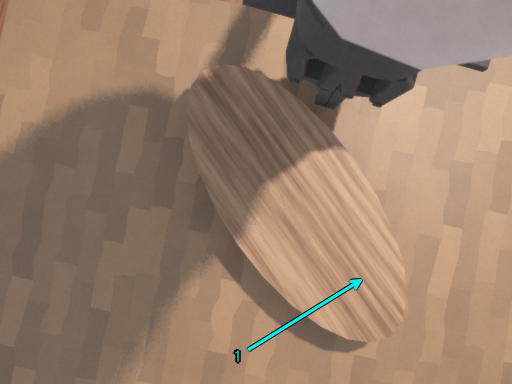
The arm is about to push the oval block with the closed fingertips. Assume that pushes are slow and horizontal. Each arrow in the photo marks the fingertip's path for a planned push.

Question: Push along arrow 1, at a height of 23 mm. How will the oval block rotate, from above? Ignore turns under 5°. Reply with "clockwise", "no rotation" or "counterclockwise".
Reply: counterclockwise
